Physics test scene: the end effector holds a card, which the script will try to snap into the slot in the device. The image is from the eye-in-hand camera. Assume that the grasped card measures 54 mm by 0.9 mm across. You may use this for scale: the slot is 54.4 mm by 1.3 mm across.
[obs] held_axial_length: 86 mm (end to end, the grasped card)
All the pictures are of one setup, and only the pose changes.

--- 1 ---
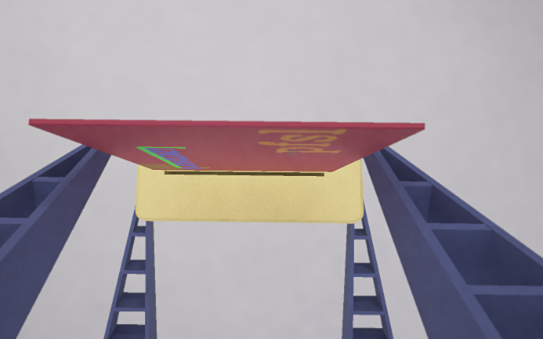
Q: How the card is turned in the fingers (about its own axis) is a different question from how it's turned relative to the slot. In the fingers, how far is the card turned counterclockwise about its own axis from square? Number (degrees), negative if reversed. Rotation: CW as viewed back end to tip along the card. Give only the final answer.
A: 0
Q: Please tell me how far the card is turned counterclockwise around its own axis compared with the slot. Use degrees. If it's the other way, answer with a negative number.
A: 0
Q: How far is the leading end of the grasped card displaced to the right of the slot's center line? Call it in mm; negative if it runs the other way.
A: 0
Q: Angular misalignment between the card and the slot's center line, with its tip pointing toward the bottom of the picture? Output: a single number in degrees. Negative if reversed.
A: 0
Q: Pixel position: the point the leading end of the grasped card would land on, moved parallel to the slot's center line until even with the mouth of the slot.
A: (244, 173)

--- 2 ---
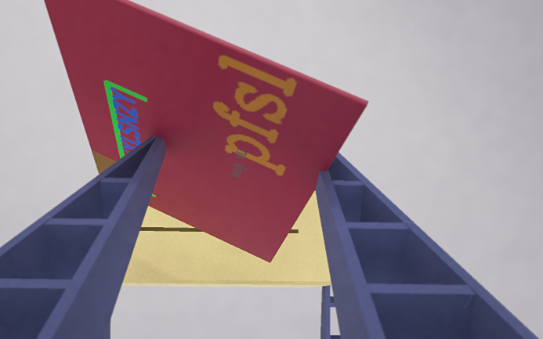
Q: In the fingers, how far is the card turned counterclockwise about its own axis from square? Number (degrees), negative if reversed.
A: -22
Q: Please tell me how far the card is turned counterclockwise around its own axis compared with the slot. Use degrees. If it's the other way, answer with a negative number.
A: -24
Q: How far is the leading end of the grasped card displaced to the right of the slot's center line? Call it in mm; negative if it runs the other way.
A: -8
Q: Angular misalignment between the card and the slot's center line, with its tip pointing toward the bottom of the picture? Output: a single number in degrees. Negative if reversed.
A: 10
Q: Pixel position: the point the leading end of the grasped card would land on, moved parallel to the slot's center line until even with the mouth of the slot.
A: (188, 228)

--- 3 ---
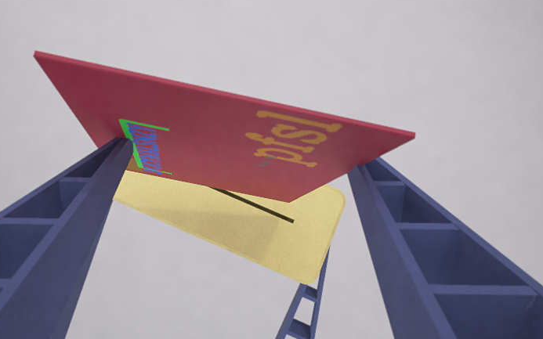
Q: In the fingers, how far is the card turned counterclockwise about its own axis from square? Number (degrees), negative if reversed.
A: -9
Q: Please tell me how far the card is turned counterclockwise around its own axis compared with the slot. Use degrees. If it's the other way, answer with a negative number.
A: 12
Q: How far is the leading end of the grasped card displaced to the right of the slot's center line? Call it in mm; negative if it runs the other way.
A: -3
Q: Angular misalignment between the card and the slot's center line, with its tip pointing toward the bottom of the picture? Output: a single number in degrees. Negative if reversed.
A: 6
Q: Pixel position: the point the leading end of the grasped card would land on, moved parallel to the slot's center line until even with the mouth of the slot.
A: (204, 185)

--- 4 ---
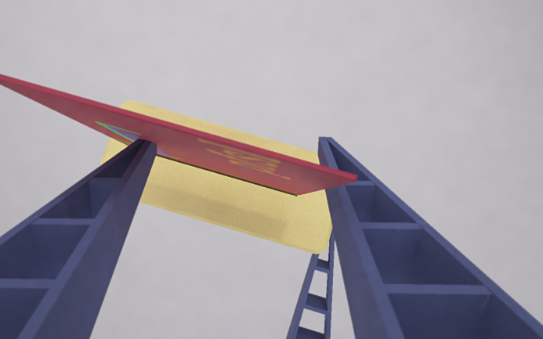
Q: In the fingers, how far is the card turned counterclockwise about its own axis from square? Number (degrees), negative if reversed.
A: -15
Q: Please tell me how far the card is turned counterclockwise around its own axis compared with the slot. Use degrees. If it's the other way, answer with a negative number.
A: 0
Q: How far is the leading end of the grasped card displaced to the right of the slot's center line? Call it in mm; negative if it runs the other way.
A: 0
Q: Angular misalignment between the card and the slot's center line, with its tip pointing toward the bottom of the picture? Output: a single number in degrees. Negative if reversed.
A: 0
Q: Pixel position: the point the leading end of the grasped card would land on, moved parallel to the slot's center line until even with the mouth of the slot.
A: (215, 171)

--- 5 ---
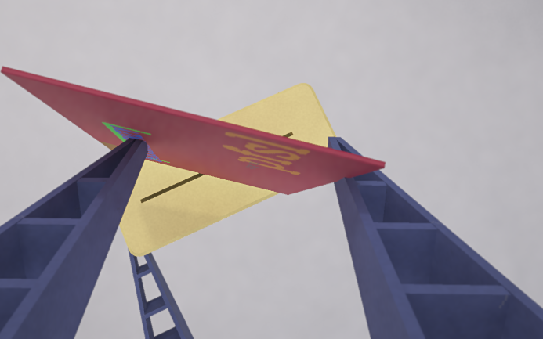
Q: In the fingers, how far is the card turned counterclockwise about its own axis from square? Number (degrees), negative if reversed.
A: -13
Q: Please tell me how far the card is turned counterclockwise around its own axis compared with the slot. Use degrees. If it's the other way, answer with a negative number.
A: -38
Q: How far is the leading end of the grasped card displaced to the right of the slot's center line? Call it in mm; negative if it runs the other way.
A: -4
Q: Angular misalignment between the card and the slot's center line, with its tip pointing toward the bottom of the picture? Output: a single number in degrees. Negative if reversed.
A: 1
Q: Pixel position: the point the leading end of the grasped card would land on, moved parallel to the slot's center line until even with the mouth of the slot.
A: (205, 175)
